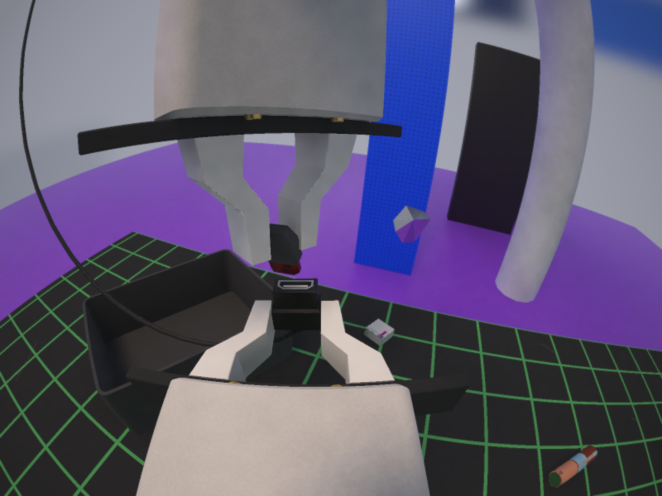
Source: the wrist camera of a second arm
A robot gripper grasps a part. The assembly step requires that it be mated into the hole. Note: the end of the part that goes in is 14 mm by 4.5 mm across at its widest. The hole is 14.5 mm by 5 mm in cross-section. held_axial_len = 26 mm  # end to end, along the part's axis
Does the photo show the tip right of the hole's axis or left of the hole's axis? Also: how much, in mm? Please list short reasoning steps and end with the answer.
Tip at [285, 270], hole at [295, 284]
Gap along the axis ≈ 6.5 mm
Pushed straight in, it lands at [286, 281]
Its miss has a component of 8.3 px left
Scale that way ≈ 2.17 px/mm
Offset = 8.3 / 2.17 = 3.8 mm
Final answer: 3.8 mm left
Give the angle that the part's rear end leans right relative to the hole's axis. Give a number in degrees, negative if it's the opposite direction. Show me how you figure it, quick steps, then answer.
Tip at [285, 270]
20 mm back along its center line: [275, 239]
If it were straight, that would be at [281, 230]
The difference has a component of 7.0 px left
At about 2.43 px/mm, that's 7.0 / 2.43 = 2.9 mm
Its rear end leans asin(2.9 / 20) = 8° that way, so its tip points right
Final answer: -8
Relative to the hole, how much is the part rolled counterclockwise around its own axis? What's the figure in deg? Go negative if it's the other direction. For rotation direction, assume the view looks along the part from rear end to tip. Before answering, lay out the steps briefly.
Across its tip, its midline runs from [271, 267] to [300, 272]
Matched to the hole, that would run from [270, 271] to [300, 268]
So it's rolled about 17° clockwise
Final answer: -17
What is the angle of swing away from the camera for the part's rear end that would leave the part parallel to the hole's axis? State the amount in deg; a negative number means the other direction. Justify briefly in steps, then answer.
If it were straight, the part would be seen about 56° from end-on
It's seen about 40° from end-on
Its rear end leans 56 - 40 = 16° closer to the camera, so its tip points farther from the camera
Final answer: 16
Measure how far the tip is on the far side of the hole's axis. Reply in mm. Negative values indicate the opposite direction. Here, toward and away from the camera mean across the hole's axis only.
3.0
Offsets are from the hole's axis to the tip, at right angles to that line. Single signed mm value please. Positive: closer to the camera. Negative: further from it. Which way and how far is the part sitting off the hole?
-3.0
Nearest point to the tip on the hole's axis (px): [294, 273]
